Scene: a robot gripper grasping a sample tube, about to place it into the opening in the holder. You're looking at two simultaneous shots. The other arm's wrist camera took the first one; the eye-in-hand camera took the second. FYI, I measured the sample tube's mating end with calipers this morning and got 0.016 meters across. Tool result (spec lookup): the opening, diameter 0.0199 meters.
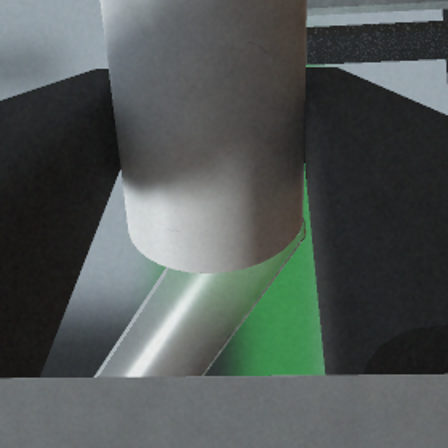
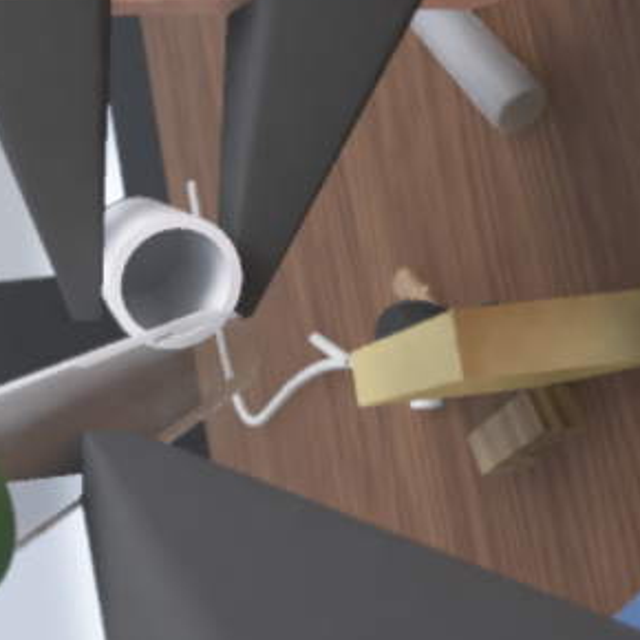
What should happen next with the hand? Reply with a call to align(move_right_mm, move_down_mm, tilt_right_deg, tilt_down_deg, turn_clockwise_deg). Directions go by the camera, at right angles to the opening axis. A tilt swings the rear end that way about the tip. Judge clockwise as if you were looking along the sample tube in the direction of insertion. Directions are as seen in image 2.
align(-7.2, -11.1, 32, 3, 0)
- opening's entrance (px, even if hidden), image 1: (216, 213)
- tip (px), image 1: (267, 203)
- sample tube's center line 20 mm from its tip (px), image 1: (206, 291)
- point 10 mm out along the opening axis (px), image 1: (219, 270)
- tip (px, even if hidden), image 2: (217, 352)
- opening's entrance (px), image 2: (175, 284)
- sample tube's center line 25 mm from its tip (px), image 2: (166, 379)
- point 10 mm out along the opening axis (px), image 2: (186, 294)
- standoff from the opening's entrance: 6 mm
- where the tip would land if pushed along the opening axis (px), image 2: (209, 344)
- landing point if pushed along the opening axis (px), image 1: (267, 170)
